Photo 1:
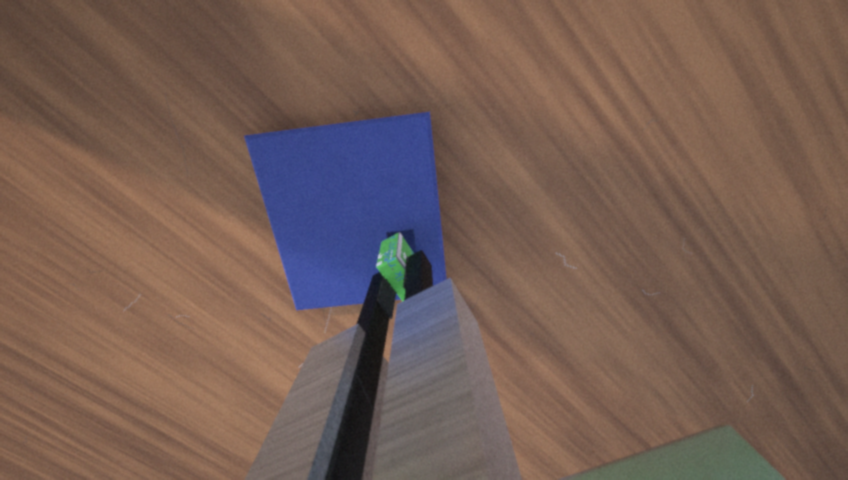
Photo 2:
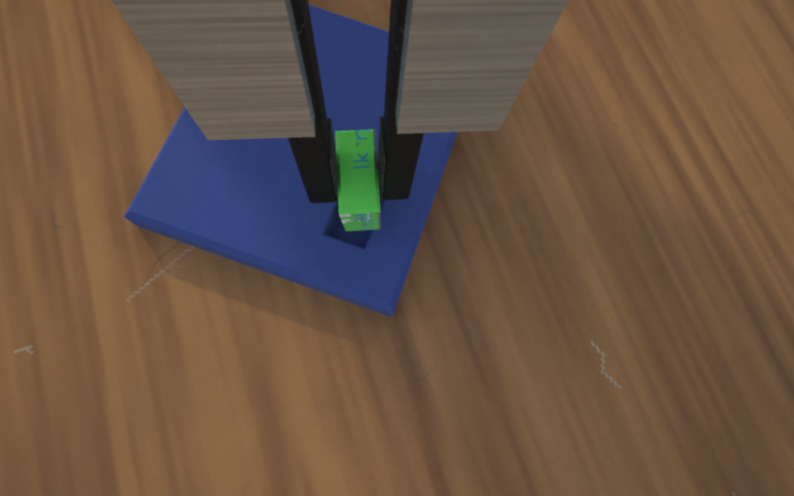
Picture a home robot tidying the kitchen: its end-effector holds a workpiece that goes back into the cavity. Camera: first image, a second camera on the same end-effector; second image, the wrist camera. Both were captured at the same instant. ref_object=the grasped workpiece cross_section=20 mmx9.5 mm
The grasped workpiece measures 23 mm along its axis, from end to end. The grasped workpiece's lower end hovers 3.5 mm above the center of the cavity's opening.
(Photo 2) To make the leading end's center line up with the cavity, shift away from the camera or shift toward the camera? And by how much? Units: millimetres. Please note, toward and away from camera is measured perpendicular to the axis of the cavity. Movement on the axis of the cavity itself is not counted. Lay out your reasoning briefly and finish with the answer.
Photo 2: leading end at (361, 195), cavity at (359, 205)
Photo 1: leading end at (402, 253), cavity at (403, 254)
Let g be the gap along the axis, d the offset away from photo 2's camera, and s the offset to the right in photo 2
s ≈ 0.8 mm
In photo 2 it looks 2.8 mm out along the axis: 0.36 g + 0.93 d - 0.01 s = 2.8
In photo 1 it looks -0.3 mm out along the axis: 0.37 g - 0.73 d - 0.58 s = -0.3
Solving: g = 3.6 mm, d = 1.6 mm
So: toward, 1.6 mm
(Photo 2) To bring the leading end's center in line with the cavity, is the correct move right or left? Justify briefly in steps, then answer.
Leading end at (361, 195), cavity at (359, 205)
Gap along the axis ≈ 3.5 mm
Pushed straight in, it lands at (361, 199)
Its miss has a component of 2.7 px right
Scale that way ≈ 3.54 px/mm
Offset = 2.7 / 3.54 = 0.8 mm
So: left
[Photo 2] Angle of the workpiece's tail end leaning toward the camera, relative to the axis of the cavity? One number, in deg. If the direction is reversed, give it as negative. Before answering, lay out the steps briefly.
If it were straight, the workpiece would be seen about 22° from end-on
It's seen about 15° from end-on
Its tail end leans 22 - 15 = 7° toward the camera, so its leading end points away from the camera
So: +7
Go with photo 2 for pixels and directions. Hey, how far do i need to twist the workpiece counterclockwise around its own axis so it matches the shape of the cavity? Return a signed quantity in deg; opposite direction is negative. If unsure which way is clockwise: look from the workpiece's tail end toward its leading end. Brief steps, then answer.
Across its leading end, its midline runs from (347, 195) to (375, 194)
Matched to the cavity, that would run from (348, 190) to (375, 199)
So it's rolled about 23° counterclockwise
So: -23
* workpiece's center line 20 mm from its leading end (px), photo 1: (400, 277)
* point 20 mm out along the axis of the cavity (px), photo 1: (400, 271)
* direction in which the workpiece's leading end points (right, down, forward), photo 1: [-0.02, -0.47, 0.88]
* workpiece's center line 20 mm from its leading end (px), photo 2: (357, 173)
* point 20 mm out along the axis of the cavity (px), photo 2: (358, 175)
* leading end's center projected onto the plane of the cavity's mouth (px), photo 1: (402, 250)
